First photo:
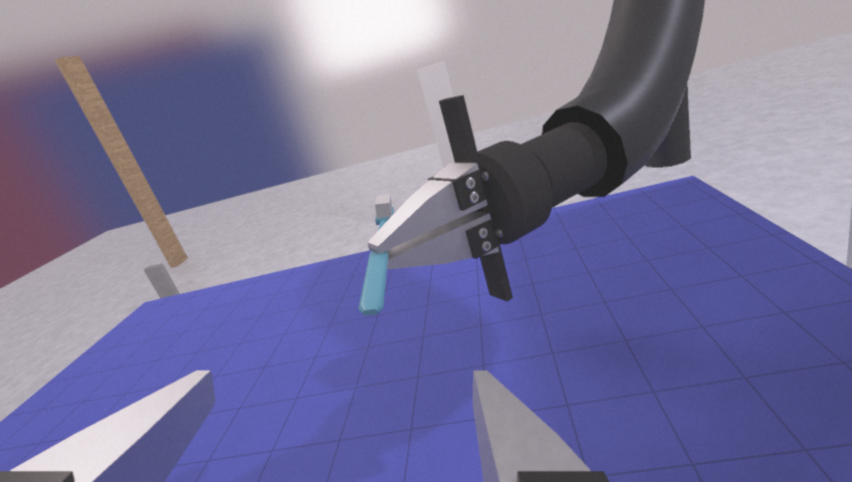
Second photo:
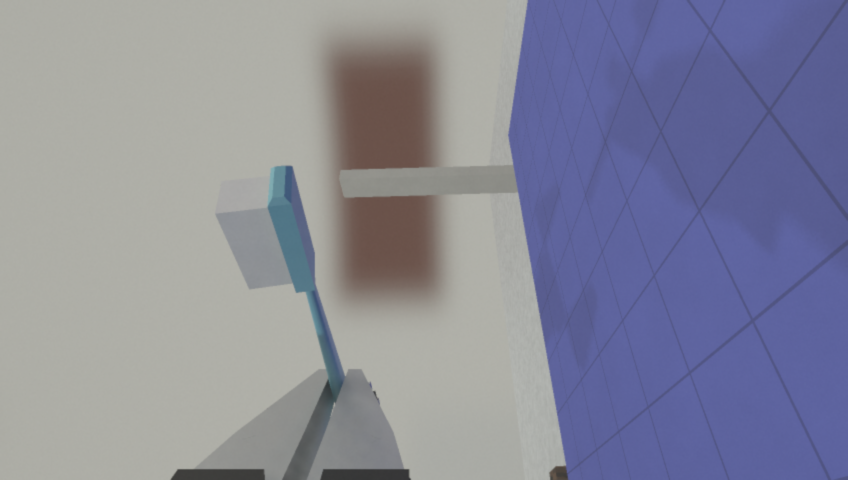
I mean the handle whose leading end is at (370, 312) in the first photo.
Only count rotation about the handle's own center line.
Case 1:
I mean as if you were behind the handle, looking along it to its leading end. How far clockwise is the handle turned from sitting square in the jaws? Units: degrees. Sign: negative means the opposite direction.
-10

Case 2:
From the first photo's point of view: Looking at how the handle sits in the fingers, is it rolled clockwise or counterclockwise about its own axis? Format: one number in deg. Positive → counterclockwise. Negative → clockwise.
-10
